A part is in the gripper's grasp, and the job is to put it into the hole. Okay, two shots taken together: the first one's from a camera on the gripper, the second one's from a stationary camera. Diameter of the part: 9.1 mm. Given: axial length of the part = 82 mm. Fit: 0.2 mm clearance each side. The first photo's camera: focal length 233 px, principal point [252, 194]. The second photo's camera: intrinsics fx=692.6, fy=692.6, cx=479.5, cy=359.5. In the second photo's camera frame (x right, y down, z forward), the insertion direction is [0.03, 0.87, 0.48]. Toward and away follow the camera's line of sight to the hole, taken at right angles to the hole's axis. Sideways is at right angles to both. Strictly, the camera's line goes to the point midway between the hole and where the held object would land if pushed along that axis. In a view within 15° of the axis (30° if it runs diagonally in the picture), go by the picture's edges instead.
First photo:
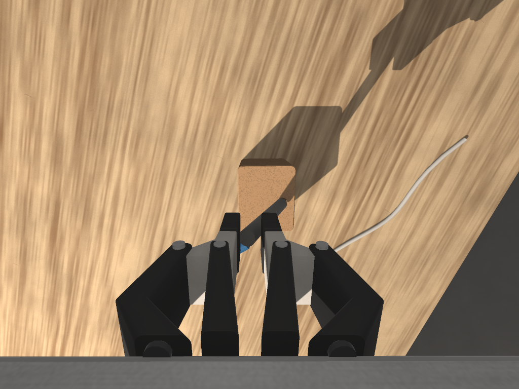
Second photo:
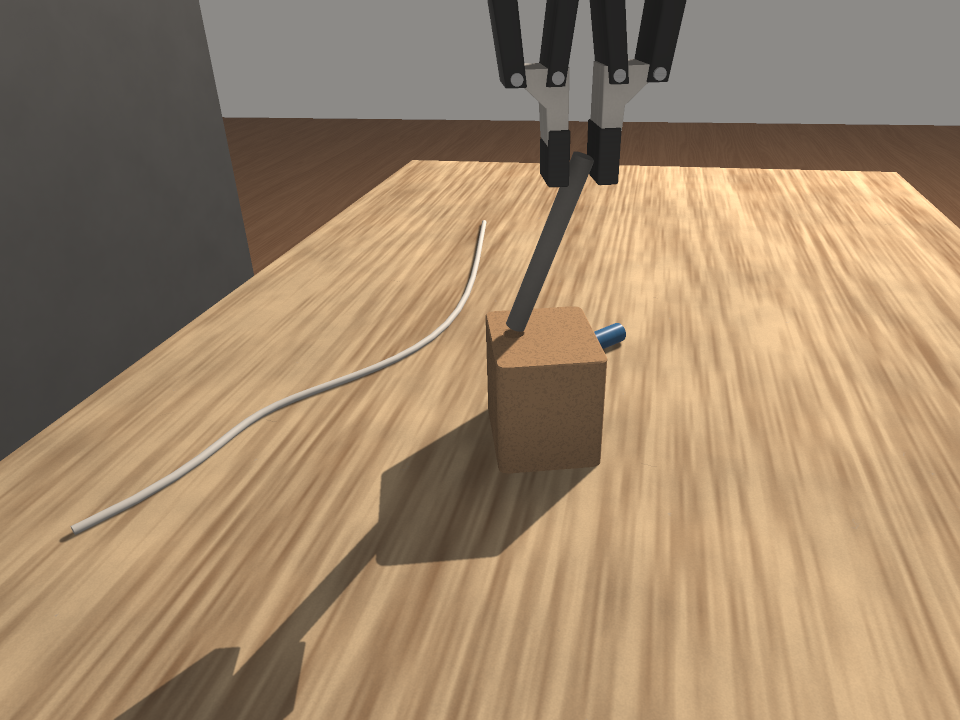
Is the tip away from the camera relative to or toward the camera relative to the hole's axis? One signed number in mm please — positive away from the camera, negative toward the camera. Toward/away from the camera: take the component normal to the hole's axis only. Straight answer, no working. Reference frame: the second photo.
-0.9
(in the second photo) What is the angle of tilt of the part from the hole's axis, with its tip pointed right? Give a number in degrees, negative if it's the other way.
-20
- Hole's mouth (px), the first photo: [281, 203]
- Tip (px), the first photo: [281, 203]
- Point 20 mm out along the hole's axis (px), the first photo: [285, 211]
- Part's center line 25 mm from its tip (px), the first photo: [274, 211]
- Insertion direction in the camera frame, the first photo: [-0.01, -0.25, 0.97]
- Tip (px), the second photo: [515, 326]
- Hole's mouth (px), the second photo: [513, 333]
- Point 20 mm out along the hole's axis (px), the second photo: [512, 293]
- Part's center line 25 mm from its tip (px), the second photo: [534, 278]
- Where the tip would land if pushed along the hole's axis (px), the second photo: [515, 334]
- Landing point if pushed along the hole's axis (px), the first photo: [280, 202]
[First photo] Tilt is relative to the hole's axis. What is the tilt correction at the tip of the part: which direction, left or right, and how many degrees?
Left, 16°
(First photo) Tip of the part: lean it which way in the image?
Left
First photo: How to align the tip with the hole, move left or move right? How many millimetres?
Right, 0.4 mm
